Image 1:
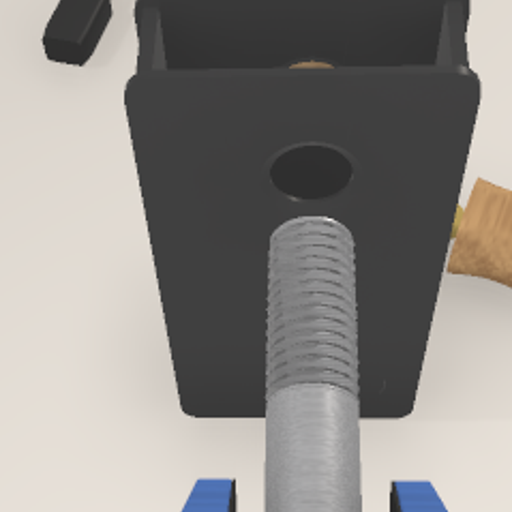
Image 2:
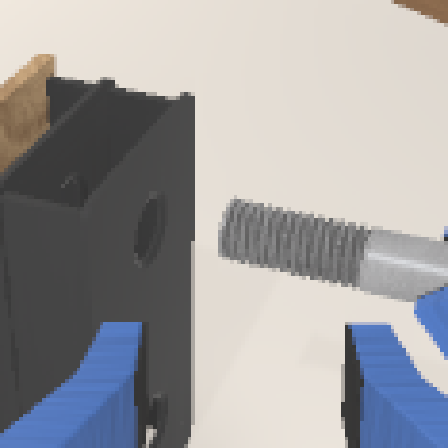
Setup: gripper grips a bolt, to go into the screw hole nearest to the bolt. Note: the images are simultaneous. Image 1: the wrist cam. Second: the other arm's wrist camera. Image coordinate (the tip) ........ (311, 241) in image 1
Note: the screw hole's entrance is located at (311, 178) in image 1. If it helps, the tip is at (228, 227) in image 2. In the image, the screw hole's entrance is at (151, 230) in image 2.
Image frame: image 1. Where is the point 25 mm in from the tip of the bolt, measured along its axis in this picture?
(311, 355)
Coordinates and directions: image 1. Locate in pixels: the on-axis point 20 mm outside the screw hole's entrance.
(311, 258)
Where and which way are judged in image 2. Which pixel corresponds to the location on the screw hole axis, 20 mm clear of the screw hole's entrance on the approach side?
(224, 246)
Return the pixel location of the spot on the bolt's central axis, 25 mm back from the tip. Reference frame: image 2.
(326, 249)
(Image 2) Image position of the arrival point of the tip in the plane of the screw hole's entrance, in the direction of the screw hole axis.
(150, 210)
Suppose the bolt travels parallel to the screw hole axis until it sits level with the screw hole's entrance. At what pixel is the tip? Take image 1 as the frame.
(310, 157)
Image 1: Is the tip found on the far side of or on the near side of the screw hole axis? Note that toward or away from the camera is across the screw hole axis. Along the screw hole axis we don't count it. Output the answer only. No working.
Near side
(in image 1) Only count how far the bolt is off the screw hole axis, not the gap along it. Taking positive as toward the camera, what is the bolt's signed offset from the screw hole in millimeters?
+6.1 mm
